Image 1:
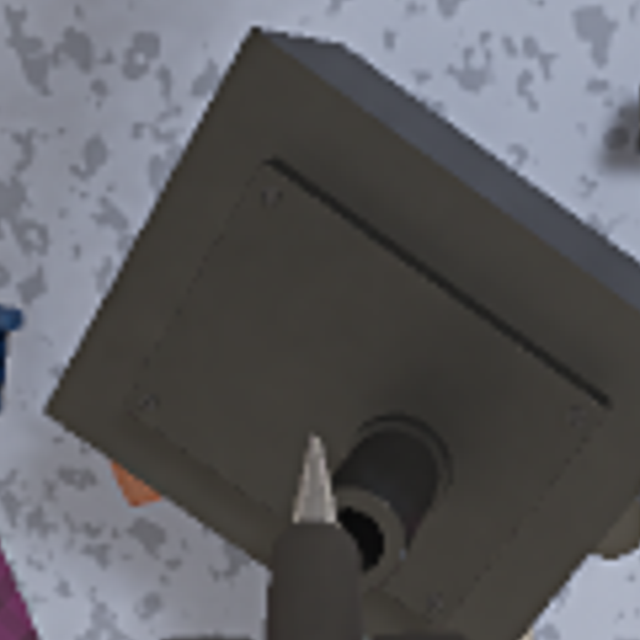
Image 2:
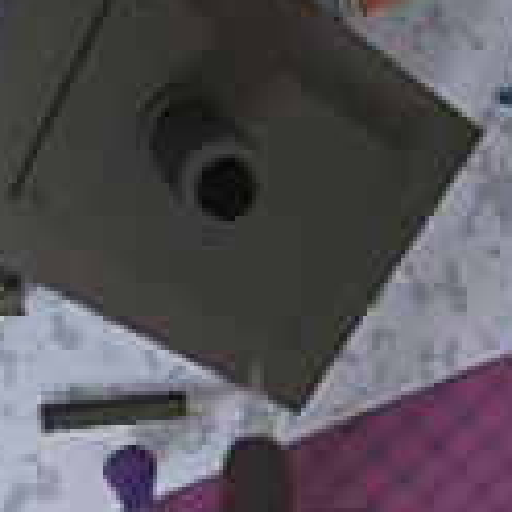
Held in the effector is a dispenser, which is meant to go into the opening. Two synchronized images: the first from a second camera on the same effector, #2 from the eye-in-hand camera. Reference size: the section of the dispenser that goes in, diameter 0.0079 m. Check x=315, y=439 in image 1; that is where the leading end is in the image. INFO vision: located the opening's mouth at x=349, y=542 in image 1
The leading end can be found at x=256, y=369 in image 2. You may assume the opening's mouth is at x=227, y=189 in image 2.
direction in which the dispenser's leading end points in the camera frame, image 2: [-0.04, -0.47, 0.88]
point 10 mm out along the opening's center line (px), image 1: x=338, y=558
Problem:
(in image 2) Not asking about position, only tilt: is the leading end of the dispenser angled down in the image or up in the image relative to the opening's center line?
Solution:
down
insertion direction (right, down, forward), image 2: [-0.26, -0.52, 0.81]
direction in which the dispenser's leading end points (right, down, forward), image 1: [-0.04, -0.47, 0.88]
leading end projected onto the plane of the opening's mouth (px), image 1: x=355, y=396
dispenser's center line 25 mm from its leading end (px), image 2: x=256, y=412
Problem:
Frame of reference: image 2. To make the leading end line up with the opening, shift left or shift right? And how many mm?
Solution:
2 mm right
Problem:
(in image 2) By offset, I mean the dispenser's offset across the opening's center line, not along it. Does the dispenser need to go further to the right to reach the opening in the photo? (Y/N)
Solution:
Y
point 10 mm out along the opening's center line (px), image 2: x=236, y=201
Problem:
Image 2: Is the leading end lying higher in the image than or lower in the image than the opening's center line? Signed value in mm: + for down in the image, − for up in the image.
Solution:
29
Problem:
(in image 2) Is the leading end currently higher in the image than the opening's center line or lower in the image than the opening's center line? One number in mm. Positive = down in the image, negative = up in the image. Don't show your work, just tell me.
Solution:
29
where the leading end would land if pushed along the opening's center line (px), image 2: x=225, y=312
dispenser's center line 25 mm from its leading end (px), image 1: x=315, y=493
